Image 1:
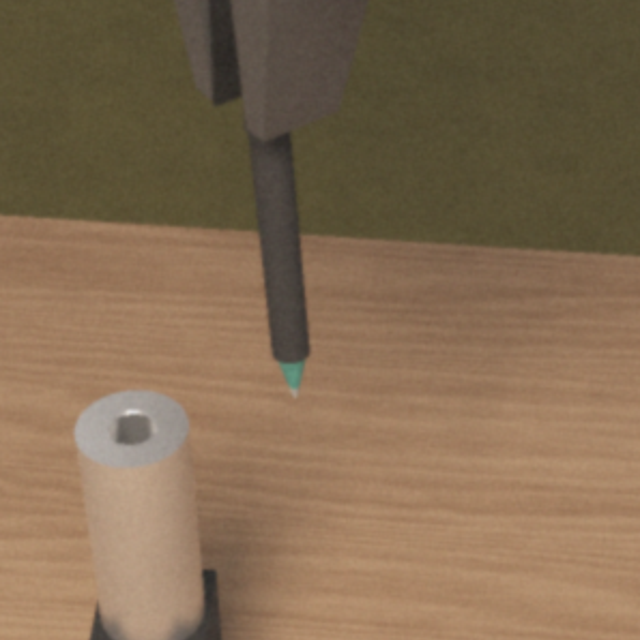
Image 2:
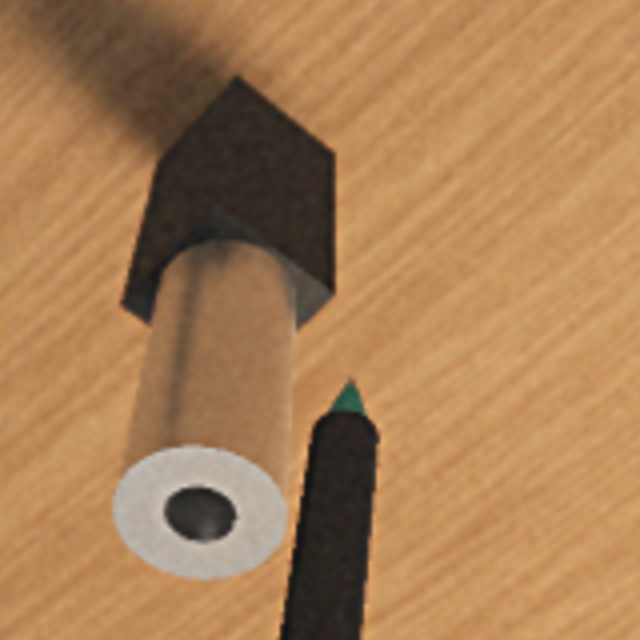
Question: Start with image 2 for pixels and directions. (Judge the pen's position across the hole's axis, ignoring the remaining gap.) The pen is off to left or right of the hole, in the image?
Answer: Right
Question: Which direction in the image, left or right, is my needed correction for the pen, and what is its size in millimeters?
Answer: Left, 18.2 mm
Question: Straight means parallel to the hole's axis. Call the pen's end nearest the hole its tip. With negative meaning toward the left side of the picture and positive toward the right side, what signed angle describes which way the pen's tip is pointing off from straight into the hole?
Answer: +4°
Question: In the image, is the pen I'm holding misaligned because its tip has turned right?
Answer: Yes
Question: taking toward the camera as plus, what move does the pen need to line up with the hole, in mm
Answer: -29.0 mm
